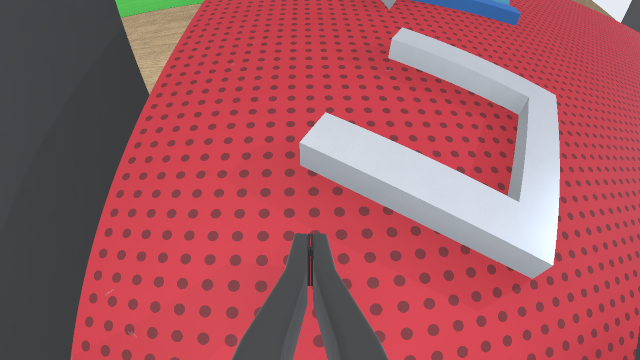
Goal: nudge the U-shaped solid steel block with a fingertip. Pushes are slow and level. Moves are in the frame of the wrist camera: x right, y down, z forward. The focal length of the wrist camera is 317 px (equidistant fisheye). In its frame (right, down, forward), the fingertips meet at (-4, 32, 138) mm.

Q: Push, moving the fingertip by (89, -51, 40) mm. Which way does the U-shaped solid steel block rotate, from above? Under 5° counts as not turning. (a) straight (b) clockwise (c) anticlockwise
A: a

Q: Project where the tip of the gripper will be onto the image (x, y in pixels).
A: (460, 147)

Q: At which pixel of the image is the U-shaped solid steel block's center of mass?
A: (482, 130)

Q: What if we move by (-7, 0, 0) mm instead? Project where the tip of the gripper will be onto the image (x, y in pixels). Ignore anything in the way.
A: (294, 251)

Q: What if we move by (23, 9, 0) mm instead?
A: (361, 269)

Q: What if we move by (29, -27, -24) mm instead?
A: (388, 193)

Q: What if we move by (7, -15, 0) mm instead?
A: (325, 217)
